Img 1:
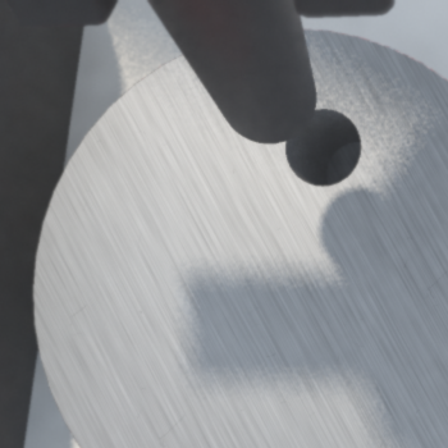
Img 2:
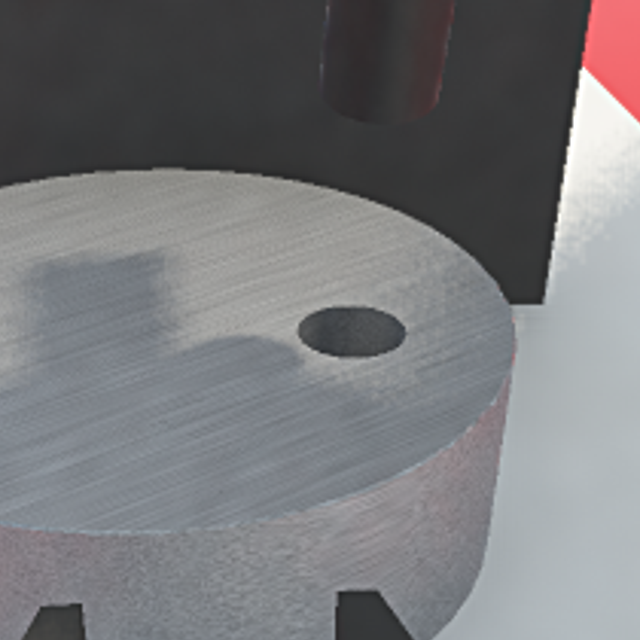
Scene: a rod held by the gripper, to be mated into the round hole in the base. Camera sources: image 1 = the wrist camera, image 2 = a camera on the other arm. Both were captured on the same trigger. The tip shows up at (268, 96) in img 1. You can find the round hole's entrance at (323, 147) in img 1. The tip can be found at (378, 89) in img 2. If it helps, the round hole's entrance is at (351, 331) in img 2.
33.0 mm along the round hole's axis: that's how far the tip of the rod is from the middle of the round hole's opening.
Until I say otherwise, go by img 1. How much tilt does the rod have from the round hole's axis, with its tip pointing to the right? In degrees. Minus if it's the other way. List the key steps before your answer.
Tip at (268, 96)
30 mm back along its center line: (238, 24)
If it were straight, that would be at (185, 31)
The difference has a component of 50.1 px to the right
At about 8.02 px/mm, that's 50.1 / 8.02 = 6.2 mm
Its rear end leans asin(6.2 / 30) = 12° that way, so its tip points to the left
Answer: -12
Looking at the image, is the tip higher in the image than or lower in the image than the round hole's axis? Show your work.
Tip at (268, 96), round hole at (323, 147)
Gap along the axis ≈ 33.0 mm
Pushed straight in, it lands at (323, 140)
Its miss has a component of 7.5 px toward the top of the picture
Scale that way ≈ 5.07 px/mm
Offset = 7.5 / 5.07 = 1.5 mm
Answer: higher
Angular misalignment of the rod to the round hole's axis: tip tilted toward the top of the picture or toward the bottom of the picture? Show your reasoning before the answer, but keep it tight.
Tip at (268, 96)
30 mm back along its center line: (238, 24)
If it were straight, that would be at (185, 31)
The difference has a component of 7.3 px toward the top of the picture
At about 8.27 px/mm, that's 7.3 / 8.27 = 0.9 mm
Its rear end leans asin(0.9 / 30) = 2° that way, so its tip points toward the bottom of the picture
Answer: down
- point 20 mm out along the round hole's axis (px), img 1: (292, 124)
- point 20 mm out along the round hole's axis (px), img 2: (360, 192)
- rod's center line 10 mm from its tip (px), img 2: (389, 11)
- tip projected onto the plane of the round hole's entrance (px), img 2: (362, 331)
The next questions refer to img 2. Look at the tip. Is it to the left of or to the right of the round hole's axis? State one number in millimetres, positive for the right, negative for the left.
1.5
